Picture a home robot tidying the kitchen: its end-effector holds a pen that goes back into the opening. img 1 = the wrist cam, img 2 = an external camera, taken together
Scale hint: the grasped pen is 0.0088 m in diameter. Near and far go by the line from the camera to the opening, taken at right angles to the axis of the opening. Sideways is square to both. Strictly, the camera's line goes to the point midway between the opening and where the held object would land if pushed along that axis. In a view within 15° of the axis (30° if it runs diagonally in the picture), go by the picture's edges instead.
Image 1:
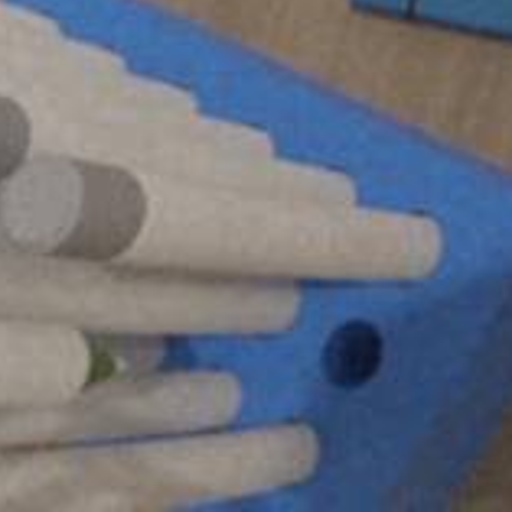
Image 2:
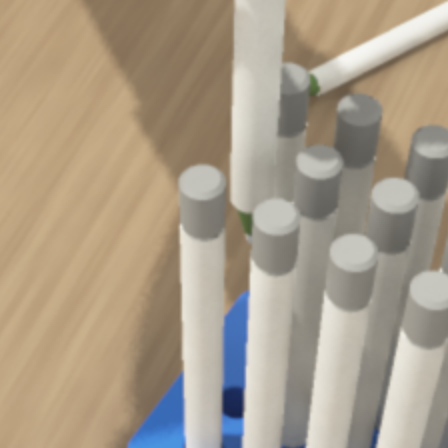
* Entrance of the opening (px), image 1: [350, 354]
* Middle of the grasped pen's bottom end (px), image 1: [123, 366]
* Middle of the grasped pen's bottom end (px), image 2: [250, 241]
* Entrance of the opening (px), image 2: [237, 401]
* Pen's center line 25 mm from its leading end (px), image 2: [253, 159]
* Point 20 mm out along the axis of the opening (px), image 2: [238, 356]
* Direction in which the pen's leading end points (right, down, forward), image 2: [0.00, 0.54, 0.84]
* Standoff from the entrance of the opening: 62.2 mm
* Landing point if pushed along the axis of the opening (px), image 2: [243, 401]
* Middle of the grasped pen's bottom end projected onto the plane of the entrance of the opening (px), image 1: [340, 356]
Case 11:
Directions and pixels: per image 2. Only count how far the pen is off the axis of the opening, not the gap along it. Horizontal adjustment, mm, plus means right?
-1.6 mm
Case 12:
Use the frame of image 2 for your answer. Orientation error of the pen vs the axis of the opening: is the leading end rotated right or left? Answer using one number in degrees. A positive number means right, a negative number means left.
0
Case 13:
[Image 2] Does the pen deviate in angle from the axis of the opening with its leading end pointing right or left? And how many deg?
0°
